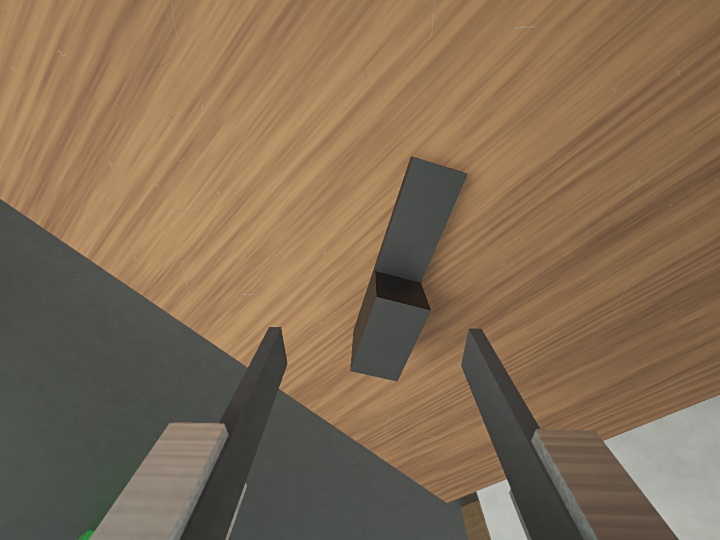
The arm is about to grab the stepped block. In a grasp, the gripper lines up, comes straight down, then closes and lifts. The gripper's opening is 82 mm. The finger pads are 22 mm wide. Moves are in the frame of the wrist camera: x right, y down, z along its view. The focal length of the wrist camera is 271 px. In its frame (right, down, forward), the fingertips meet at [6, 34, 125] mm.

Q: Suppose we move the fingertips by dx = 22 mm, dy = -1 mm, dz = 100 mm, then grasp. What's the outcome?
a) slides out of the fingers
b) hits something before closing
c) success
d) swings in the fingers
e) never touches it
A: c

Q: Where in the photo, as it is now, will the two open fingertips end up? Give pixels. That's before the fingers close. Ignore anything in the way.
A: [344, 309] and [443, 310]

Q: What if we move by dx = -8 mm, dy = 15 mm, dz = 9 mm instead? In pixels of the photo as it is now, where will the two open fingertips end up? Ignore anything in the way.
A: [273, 368] and [439, 370]

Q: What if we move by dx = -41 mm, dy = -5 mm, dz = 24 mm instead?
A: [223, 322] and [372, 323]

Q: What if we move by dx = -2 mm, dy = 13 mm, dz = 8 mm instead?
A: [286, 365] and [453, 367]
